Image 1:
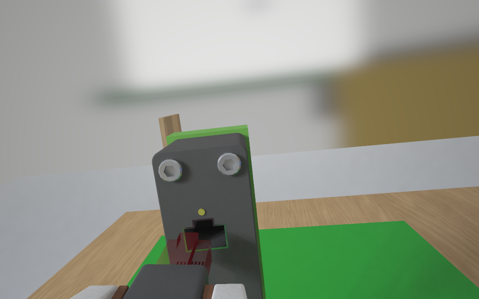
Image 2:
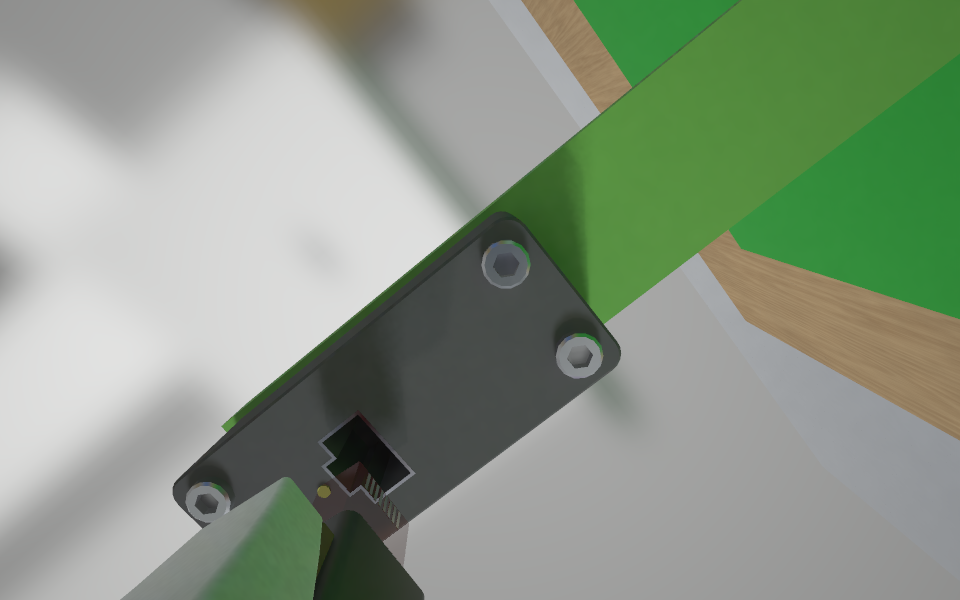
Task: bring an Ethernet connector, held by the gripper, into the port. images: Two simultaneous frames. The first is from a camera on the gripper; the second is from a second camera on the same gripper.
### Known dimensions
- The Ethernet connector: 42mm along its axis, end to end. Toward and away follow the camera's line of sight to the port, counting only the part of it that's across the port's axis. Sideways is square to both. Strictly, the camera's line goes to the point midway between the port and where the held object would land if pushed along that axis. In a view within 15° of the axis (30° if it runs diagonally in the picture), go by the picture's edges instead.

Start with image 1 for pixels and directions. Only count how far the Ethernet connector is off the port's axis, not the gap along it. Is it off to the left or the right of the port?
left
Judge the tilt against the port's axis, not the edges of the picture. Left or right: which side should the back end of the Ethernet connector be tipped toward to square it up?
Right
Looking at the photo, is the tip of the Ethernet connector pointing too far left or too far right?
It's pointing too far right.
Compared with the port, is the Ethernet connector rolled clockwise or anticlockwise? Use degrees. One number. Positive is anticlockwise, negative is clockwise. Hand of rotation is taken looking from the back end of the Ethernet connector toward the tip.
-6
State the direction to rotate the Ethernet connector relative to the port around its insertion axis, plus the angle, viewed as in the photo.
counterclockwise, 6°
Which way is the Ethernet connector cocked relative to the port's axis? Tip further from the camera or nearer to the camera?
nearer
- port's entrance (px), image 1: (205, 237)
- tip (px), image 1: (190, 250)
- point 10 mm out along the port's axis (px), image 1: (201, 256)
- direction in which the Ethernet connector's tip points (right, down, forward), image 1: [0.04, -0.22, 0.97]
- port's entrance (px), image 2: (366, 457)
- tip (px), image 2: (365, 504)
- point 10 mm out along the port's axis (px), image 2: (351, 493)
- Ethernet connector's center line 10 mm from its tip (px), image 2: (352, 551)
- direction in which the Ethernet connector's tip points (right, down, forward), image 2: [-0.05, -0.21, 0.98]
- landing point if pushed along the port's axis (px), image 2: (375, 476)
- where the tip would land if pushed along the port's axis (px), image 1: (194, 236)
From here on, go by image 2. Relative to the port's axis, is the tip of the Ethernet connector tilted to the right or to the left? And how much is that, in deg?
3° left
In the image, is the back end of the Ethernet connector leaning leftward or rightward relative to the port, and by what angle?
Rightward, 3°
